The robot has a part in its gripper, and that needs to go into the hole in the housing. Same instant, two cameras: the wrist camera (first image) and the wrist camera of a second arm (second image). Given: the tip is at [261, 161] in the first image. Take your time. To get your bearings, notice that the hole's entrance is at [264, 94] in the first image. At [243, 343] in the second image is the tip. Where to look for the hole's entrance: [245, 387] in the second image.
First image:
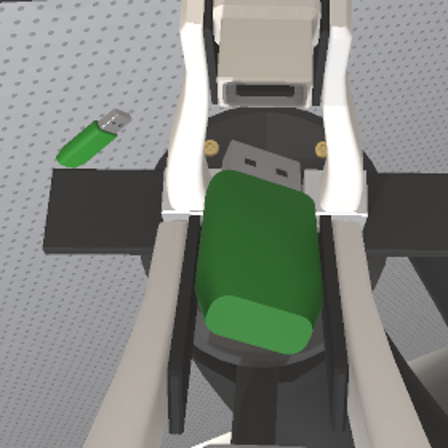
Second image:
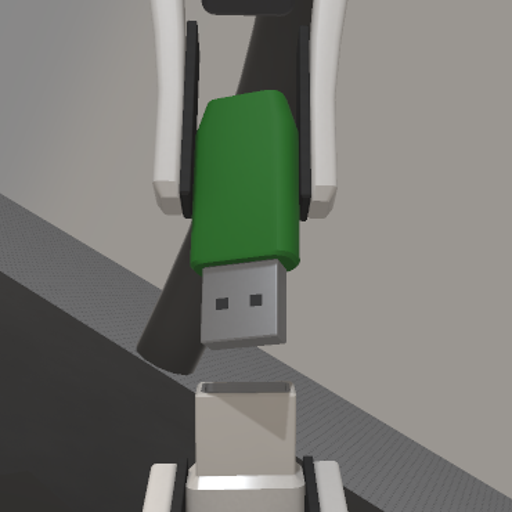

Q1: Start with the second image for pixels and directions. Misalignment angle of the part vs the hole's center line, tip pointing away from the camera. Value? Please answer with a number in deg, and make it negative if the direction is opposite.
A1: -28

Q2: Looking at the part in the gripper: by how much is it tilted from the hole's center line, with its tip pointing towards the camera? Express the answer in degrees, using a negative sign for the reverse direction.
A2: 28

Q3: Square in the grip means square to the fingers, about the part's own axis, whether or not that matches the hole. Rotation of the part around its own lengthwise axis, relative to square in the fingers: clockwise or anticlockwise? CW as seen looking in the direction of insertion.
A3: Clockwise

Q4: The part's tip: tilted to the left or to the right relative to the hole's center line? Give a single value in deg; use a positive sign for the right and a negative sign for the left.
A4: -1

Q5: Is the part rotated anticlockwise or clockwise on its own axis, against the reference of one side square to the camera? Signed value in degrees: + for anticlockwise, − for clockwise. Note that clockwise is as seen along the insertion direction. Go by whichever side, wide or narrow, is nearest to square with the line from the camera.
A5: -20

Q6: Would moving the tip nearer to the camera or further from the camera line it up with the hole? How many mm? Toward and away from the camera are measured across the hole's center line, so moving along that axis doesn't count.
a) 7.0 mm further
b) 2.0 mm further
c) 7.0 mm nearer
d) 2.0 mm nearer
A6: a

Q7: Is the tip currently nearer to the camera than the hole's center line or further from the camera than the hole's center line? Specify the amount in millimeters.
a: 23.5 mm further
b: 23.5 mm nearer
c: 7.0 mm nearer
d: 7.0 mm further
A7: c

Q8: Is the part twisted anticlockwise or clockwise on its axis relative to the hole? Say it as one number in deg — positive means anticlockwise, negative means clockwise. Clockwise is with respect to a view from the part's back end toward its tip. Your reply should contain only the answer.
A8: -20

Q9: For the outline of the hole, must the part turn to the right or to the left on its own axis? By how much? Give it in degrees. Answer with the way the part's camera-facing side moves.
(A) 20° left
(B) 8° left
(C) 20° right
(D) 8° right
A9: C
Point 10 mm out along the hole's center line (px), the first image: [263, 145]
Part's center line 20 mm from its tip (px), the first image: [260, 230]
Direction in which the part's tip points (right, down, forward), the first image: [-0.06, -0.37, 0.92]
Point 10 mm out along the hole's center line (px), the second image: [246, 324]
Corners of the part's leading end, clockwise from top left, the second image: [199, 342], [277, 335], [287, 344], [211, 351]
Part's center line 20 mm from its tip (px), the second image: [245, 220]
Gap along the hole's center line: 8.5 mm
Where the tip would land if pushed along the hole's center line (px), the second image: [243, 399]
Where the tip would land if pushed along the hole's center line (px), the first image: [262, 119]
